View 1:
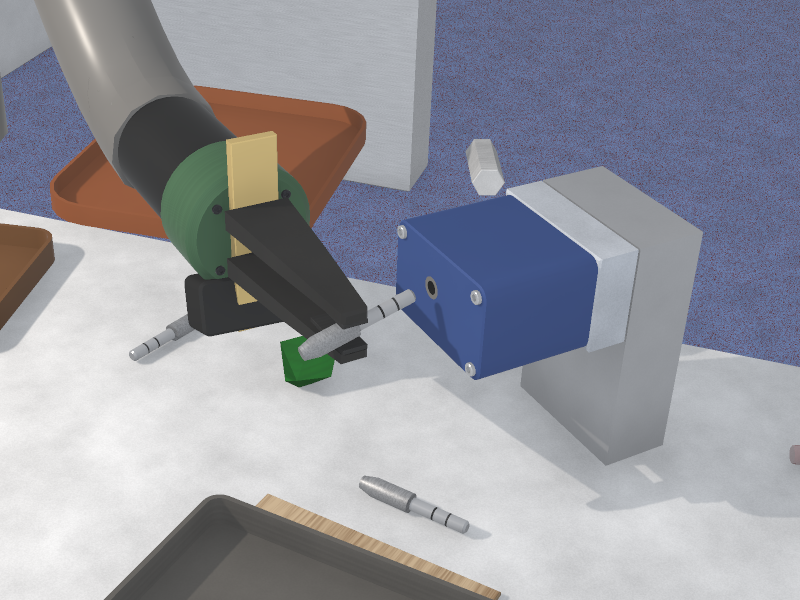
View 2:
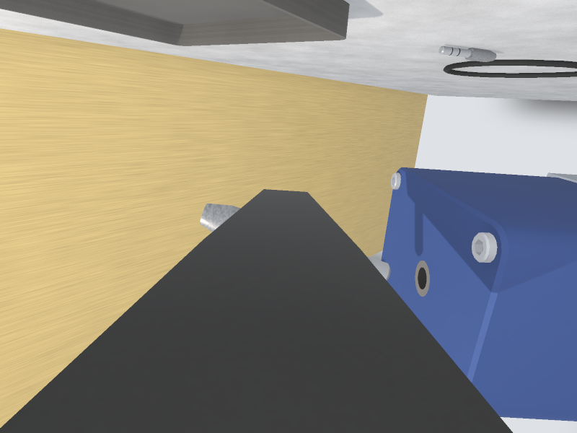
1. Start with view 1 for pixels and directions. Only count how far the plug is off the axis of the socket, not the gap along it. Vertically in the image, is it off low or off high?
Low
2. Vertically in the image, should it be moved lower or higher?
Higher
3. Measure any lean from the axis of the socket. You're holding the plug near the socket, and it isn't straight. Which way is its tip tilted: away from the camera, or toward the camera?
toward
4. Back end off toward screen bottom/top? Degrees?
Toward screen bottom, 13°
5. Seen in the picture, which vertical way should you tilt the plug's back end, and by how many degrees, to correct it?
Up, 13°
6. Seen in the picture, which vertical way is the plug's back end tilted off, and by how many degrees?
Down, 13°
